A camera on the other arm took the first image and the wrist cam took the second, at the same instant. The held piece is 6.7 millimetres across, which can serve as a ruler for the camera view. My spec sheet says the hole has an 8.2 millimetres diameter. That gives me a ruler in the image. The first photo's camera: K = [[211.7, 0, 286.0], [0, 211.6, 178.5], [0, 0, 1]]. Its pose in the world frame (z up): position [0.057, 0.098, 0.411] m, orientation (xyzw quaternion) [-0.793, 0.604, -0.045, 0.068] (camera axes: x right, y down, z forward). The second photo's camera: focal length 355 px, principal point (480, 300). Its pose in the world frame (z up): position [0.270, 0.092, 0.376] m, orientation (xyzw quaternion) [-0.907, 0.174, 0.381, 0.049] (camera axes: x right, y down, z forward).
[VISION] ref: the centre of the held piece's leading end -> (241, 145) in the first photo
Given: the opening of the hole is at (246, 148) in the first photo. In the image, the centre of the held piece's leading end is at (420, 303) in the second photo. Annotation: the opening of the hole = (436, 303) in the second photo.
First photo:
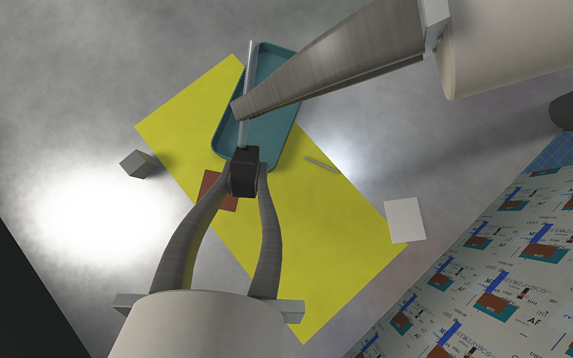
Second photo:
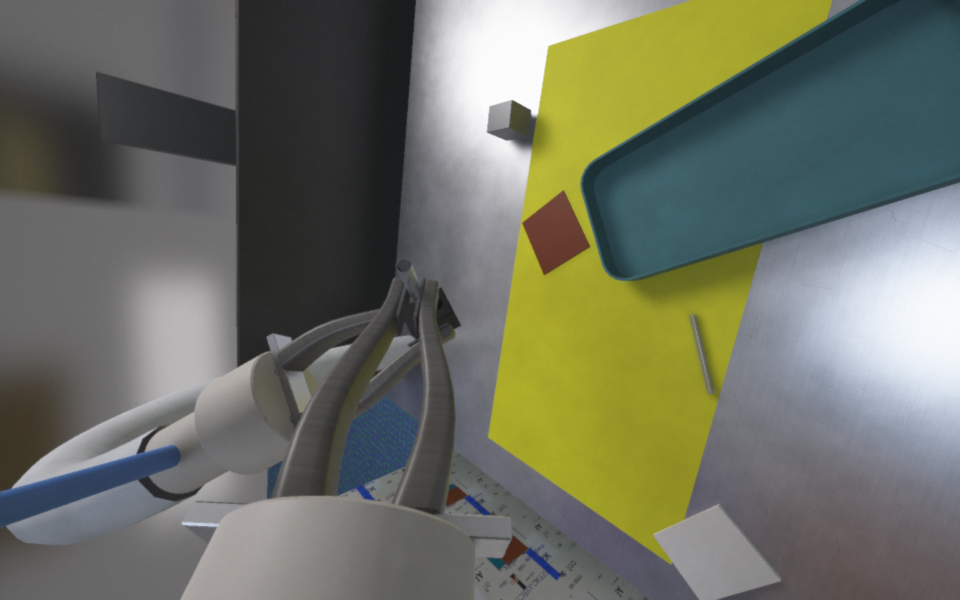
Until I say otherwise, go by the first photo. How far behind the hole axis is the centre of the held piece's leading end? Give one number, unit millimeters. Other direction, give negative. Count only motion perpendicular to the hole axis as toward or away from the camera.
-8

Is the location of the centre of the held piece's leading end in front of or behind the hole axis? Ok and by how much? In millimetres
8 mm in front

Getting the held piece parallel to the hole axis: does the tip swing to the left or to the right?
Right

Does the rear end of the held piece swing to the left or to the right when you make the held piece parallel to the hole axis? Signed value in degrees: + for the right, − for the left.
-8

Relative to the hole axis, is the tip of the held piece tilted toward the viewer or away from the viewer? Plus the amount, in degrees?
4° toward

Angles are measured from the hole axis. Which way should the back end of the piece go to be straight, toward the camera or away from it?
Toward the camera, by 4°.
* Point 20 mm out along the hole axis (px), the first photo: (245, 126)
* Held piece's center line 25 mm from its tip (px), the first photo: (245, 115)
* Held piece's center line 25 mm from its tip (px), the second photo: (416, 293)
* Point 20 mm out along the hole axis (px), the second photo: (429, 293)
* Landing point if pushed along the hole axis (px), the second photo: (423, 306)
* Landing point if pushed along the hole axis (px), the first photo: (241, 152)
